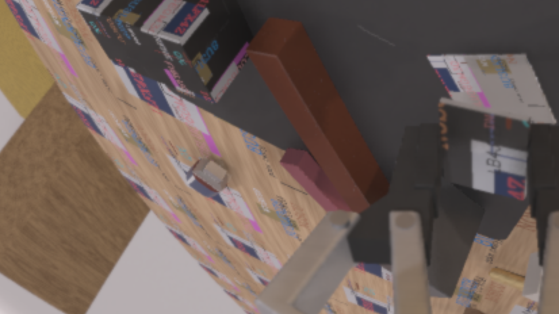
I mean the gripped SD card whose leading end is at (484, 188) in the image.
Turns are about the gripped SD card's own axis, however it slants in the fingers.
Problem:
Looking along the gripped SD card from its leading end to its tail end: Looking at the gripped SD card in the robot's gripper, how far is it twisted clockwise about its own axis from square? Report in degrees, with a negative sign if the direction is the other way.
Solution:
-18

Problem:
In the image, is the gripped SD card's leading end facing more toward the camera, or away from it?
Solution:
Away
